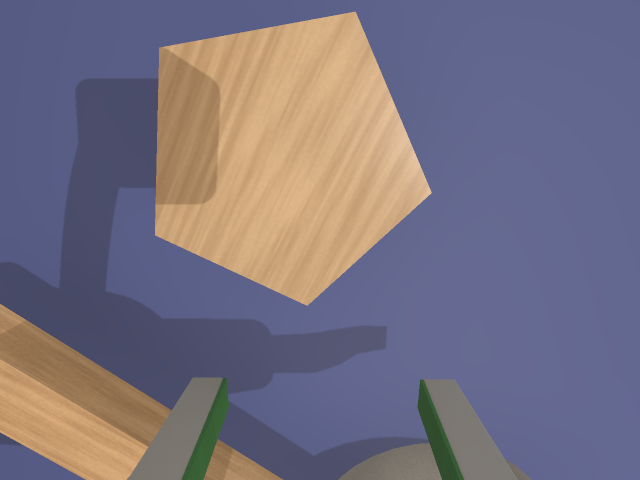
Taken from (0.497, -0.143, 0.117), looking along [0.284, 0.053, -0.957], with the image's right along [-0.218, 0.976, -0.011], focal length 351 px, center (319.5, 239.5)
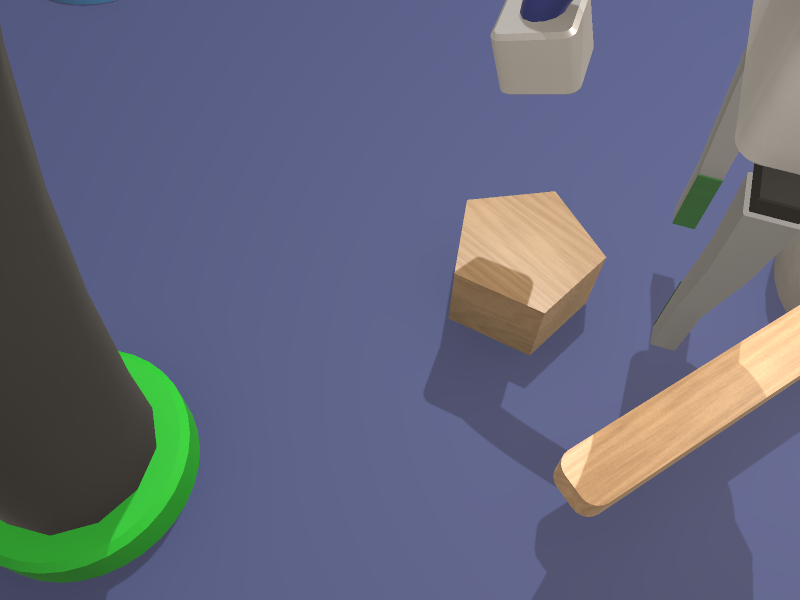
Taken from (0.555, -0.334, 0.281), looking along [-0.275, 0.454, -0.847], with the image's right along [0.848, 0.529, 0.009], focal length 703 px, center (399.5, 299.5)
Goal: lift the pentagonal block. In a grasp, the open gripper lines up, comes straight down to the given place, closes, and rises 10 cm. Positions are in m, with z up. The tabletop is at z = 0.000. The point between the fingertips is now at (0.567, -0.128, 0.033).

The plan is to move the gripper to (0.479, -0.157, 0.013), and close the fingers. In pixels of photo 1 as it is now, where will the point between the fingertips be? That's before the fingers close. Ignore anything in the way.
(289, 54)

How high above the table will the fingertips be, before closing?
0.013 m

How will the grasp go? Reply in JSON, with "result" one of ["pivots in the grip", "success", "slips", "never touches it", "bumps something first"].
{"result": "success"}

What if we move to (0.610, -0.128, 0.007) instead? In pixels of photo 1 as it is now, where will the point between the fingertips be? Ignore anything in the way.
(299, 434)
